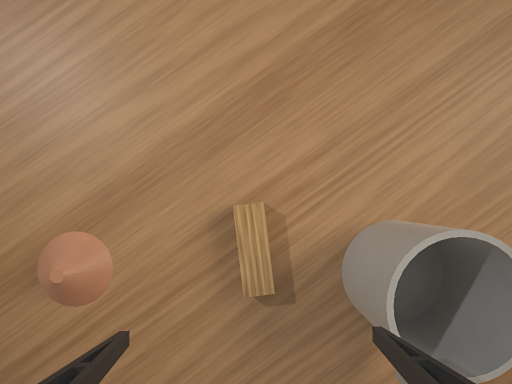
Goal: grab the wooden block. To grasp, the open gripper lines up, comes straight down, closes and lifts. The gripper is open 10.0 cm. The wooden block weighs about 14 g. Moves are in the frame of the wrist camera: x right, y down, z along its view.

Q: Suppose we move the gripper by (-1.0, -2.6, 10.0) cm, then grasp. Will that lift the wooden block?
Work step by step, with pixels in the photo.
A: Open fingertips: (169, 239) and (310, 237)
Their height above the table: 0.5 cm
Way in: clear.
The fingers overlap it by 1.3 cm from their tips.
Width at the pads: 2.1 cm
Once gripped, the pads press on it about 10° from head-on.
Weight: about 14 g
Center of mass: (253, 247), 0.6 cm horizontally from the middle of where it's gripped
The pads can hold that.
Answer: Yes.
